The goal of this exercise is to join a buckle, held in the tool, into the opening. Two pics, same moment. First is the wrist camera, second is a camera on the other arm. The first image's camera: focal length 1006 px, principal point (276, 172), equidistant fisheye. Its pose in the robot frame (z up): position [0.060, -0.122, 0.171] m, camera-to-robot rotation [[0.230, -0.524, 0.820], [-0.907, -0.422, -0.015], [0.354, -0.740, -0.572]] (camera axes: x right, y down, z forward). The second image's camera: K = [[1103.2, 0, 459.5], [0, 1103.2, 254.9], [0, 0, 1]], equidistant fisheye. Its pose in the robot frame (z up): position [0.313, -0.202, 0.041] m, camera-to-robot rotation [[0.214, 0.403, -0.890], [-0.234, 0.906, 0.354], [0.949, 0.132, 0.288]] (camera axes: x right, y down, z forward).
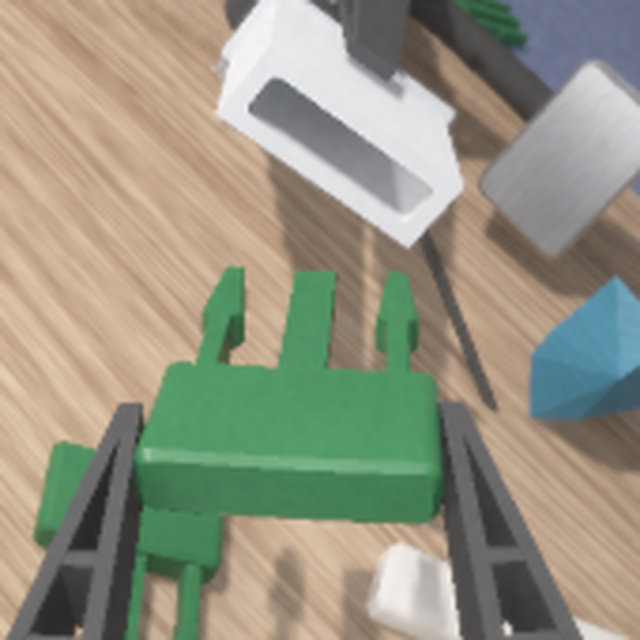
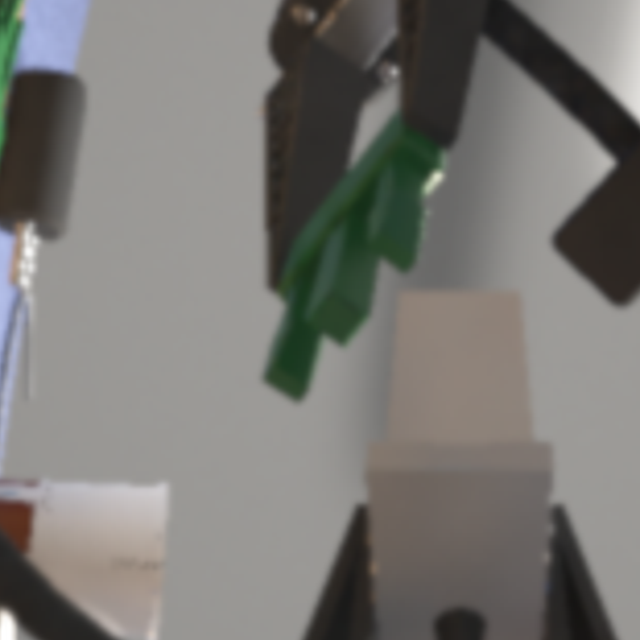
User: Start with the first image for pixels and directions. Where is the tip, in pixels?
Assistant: (315, 287)
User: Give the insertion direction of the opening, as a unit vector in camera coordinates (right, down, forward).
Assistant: [0.04, -0.42, 0.90]
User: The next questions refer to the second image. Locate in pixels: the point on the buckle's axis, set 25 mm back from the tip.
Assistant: (354, 246)
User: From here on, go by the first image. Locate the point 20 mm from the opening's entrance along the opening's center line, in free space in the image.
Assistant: (344, 207)
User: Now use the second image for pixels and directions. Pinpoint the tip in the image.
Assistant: (336, 321)
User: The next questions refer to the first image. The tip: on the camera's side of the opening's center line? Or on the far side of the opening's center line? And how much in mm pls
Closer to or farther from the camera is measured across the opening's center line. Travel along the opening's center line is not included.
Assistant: 18 mm to the far side
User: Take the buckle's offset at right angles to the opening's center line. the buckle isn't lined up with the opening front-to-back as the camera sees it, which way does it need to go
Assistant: forward, toward the camera
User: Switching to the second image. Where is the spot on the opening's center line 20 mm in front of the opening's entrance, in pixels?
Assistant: (460, 340)
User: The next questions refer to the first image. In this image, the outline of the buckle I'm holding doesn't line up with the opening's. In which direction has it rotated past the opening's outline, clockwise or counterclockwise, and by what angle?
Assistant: Counterclockwise, 38°.
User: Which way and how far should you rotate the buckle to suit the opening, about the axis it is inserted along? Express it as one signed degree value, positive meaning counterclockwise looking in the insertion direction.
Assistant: -38°
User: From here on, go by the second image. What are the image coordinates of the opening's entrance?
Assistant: (460, 425)
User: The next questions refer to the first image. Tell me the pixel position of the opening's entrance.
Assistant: (342, 151)
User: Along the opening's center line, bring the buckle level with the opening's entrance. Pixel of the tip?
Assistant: (316, 247)
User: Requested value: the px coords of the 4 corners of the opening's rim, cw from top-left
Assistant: (274, 72), (437, 190), (405, 225), (243, 110)
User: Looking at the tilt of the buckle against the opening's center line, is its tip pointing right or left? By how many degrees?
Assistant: 3° right
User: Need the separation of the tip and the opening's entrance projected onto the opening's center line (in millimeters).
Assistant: 13
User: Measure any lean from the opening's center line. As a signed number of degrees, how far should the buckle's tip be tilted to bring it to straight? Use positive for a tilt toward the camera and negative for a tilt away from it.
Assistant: +3°
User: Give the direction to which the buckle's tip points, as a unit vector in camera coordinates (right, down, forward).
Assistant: [0.10, -0.37, 0.92]
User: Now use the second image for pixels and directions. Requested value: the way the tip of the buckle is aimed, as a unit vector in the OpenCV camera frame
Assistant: [-0.01, 0.41, -0.91]
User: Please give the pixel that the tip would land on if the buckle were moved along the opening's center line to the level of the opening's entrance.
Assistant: (327, 376)
